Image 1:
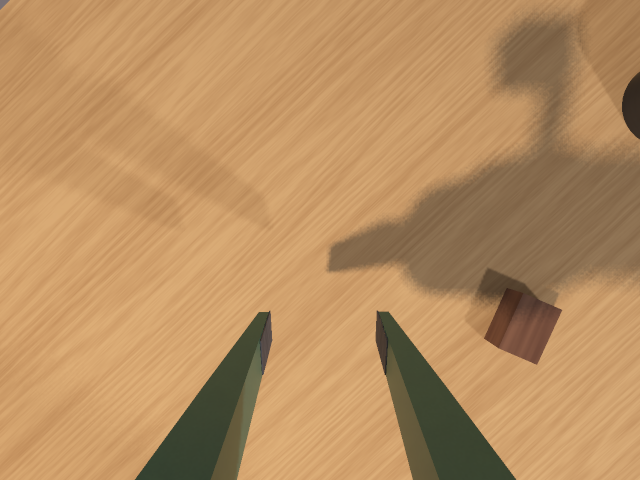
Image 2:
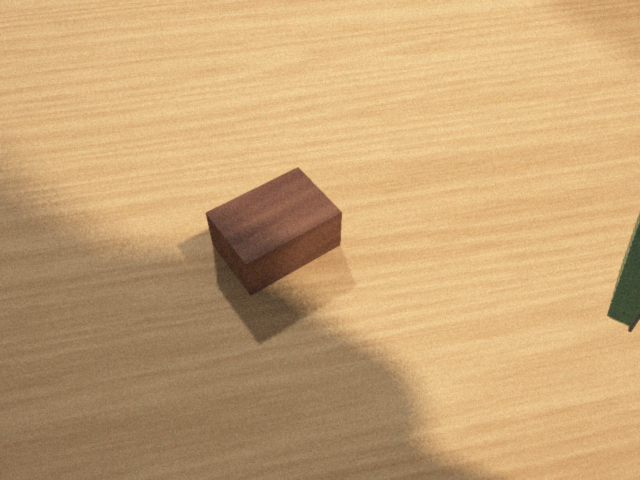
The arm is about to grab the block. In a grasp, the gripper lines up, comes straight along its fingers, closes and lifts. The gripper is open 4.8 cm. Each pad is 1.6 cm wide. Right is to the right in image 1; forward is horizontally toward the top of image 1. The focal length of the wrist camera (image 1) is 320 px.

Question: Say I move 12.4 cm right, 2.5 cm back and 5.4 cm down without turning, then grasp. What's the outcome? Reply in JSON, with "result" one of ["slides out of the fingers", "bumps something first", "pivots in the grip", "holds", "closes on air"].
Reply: {"result": "holds"}
